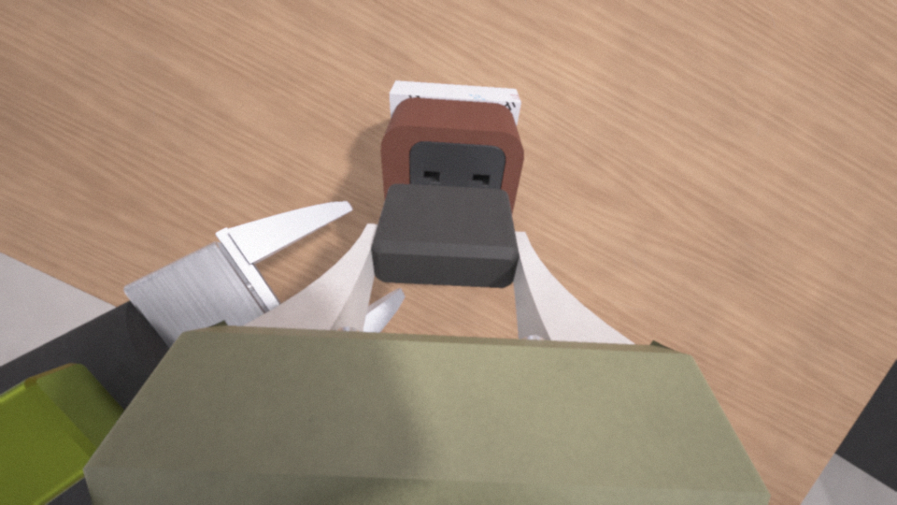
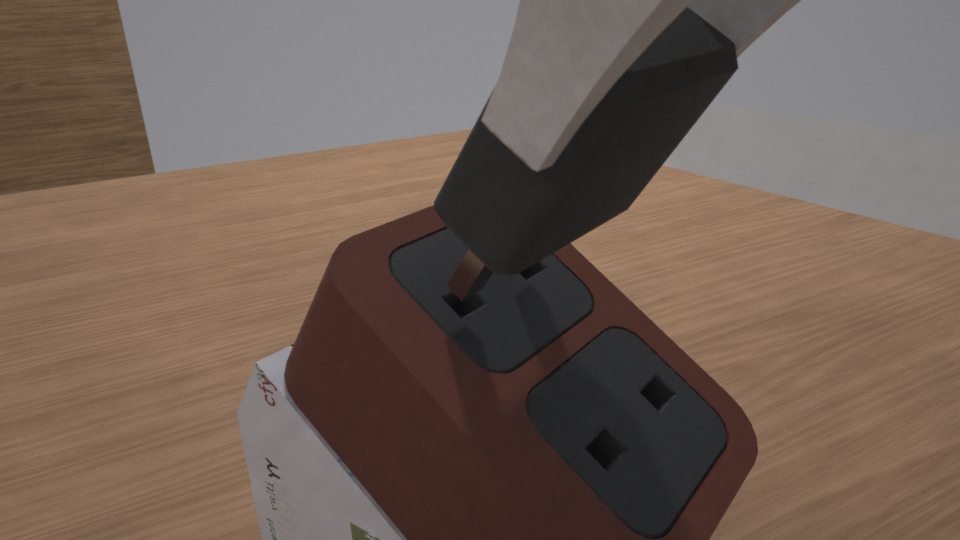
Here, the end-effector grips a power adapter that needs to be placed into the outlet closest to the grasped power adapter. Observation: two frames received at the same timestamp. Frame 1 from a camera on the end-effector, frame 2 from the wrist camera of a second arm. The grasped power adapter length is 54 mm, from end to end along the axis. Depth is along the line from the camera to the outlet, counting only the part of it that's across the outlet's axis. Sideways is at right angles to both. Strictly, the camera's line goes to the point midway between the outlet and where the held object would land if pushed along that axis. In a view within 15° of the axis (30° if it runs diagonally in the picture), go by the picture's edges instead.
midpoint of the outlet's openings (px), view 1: (456, 178)
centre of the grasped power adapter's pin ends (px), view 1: (449, 182)
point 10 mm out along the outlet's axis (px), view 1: (455, 190)
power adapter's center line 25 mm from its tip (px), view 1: (447, 216)
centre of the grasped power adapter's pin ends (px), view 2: (498, 269)
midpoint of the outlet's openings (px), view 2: (498, 281)
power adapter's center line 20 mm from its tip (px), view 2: (547, 196)
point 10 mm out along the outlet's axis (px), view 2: (520, 248)
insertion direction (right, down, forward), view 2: [-0.42, 0.65, 0.63]
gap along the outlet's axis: 5 mm
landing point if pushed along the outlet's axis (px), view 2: (488, 284)
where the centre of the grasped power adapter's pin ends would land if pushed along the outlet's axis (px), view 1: (449, 177)
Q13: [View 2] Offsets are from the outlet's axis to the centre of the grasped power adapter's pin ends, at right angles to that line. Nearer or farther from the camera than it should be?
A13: nearer
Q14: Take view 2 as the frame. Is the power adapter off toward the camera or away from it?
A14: toward
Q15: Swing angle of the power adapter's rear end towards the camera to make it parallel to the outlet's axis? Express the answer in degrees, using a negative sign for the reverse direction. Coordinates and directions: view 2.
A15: 0
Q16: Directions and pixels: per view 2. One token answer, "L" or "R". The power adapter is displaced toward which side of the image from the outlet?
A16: L
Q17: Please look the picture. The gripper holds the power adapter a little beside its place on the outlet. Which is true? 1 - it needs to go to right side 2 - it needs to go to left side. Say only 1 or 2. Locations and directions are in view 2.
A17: 1
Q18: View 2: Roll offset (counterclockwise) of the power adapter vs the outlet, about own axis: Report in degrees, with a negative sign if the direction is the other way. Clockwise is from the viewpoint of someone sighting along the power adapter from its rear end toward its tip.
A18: 0
